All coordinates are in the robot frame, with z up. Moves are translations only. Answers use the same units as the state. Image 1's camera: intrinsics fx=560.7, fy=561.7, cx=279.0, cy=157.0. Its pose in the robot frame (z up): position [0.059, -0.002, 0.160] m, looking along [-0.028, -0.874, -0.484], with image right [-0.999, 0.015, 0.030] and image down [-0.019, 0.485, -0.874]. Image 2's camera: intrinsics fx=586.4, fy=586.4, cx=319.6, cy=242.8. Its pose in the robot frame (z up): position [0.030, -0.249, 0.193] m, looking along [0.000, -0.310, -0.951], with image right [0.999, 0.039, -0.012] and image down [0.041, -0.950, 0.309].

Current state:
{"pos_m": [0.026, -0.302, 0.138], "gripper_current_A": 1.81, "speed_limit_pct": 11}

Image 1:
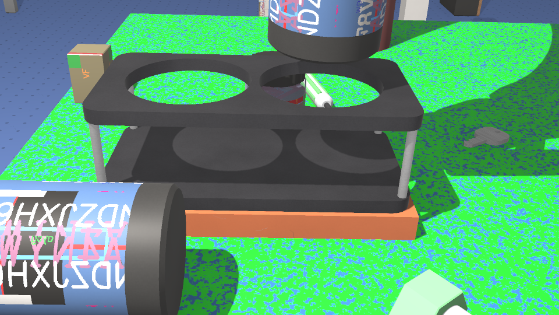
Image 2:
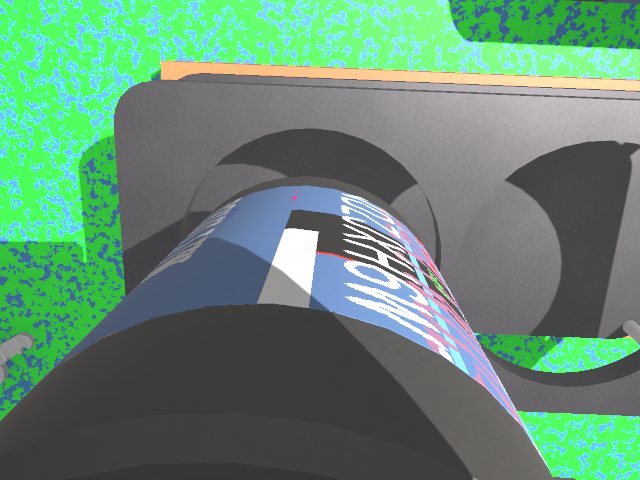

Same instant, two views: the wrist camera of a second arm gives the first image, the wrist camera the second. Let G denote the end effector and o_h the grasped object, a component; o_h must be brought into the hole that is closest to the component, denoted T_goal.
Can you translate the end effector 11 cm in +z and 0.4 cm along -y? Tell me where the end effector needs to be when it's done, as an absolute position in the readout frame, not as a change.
[0.026, -0.306, 0.248]
